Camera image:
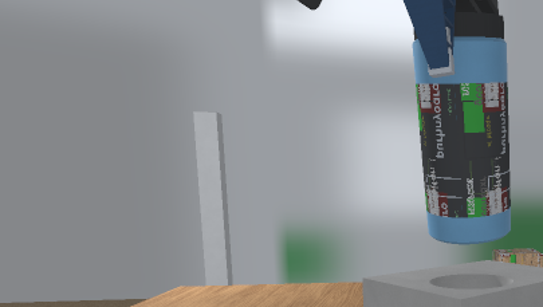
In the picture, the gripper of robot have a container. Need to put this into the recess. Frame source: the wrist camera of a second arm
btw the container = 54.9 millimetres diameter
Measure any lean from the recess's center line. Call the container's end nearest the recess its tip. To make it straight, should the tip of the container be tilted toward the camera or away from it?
The tip should be tilted 13° toward the camera.
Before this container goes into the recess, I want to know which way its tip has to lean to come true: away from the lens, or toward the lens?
Toward the lens
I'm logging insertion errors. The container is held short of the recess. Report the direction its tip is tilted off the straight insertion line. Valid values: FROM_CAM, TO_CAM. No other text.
FROM_CAM
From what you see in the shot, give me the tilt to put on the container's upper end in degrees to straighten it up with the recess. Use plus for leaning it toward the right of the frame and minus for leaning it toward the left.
3°
